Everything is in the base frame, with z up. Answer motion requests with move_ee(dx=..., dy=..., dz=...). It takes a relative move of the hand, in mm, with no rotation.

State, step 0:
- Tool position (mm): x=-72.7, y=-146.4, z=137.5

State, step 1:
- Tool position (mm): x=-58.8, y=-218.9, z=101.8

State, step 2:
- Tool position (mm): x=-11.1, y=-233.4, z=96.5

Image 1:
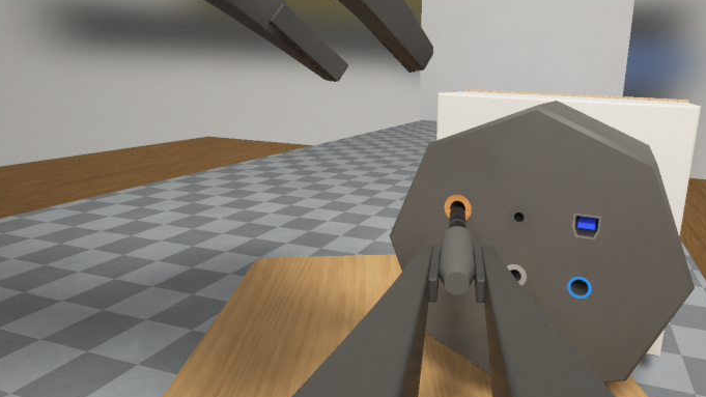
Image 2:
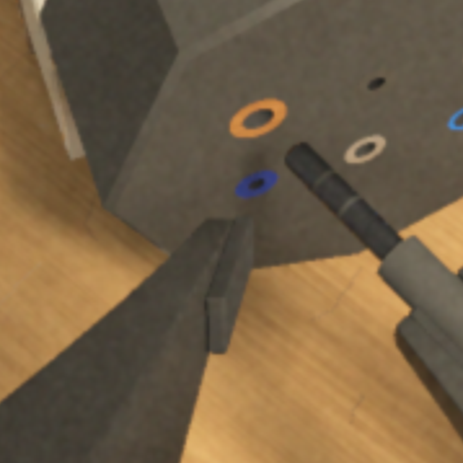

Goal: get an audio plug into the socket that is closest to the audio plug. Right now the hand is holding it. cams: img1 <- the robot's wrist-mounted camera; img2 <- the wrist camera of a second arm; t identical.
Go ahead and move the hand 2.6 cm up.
move_ee(dx=0.0, dy=0.0, dz=26.0)
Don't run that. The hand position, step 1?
x=-58.8, y=-218.9, z=101.8
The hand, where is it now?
x=-11.1, y=-233.4, z=96.5
